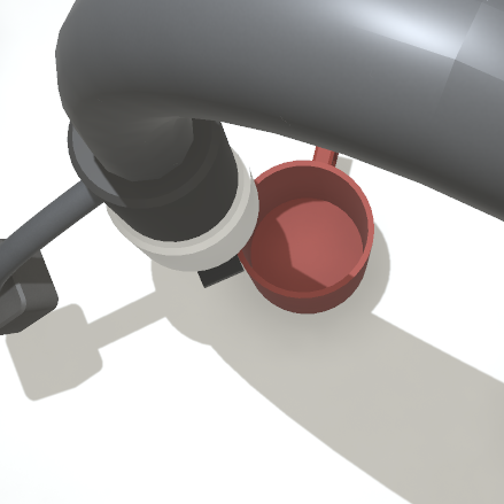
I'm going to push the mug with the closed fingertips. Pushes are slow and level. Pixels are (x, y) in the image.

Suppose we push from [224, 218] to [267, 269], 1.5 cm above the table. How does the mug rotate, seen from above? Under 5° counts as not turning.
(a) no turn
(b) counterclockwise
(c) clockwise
b
